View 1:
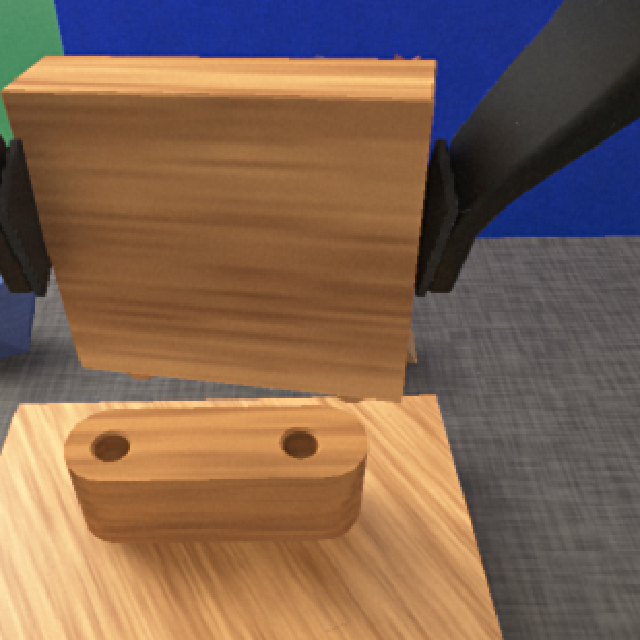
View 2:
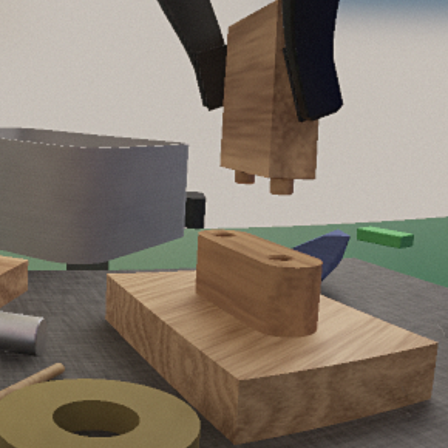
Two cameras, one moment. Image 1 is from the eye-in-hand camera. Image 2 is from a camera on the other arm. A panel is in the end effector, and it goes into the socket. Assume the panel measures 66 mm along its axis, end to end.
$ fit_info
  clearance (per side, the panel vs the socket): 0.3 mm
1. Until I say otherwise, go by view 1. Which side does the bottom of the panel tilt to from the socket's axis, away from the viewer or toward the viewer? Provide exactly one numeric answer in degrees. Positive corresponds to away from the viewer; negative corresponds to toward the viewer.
-1
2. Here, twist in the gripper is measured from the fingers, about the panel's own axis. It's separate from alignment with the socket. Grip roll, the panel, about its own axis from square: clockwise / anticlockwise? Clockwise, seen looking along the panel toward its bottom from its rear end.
Clockwise
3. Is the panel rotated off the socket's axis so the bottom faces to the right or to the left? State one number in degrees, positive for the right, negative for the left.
2
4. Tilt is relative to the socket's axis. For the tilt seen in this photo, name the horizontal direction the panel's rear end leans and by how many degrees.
Left, 2°
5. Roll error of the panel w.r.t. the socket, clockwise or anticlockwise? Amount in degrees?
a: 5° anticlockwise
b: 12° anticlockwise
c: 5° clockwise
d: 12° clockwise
d
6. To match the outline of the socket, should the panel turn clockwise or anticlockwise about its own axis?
Anticlockwise
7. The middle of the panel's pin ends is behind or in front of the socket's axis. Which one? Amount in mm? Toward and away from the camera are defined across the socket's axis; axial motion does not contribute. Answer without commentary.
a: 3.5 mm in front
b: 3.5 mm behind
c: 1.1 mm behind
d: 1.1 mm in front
a
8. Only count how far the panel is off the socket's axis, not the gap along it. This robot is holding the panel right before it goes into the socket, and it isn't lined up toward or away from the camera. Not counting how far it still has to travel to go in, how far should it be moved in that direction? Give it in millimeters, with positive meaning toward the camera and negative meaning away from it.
-3.5 mm
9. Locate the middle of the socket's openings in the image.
(205, 444)
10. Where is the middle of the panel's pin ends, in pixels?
(245, 379)
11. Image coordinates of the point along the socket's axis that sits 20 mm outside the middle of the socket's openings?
(199, 386)
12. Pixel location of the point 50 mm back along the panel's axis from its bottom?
(225, 170)
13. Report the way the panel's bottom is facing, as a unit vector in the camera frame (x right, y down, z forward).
[0.06, 0.76, 0.65]
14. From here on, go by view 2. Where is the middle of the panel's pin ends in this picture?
(261, 188)
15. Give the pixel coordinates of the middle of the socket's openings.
(249, 245)
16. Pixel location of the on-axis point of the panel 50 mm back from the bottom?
(268, 58)
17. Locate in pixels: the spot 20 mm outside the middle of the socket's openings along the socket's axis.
(253, 196)
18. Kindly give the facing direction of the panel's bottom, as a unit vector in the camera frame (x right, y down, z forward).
[-0.06, 0.99, -0.13]
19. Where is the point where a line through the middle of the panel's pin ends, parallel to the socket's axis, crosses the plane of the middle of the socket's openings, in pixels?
(257, 251)
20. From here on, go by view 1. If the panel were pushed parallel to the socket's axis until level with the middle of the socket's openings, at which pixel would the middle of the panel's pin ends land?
(248, 451)
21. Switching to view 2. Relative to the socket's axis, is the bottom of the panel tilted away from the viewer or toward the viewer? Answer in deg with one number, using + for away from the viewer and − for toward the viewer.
-2
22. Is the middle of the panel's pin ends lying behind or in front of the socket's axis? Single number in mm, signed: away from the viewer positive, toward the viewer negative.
-10.5
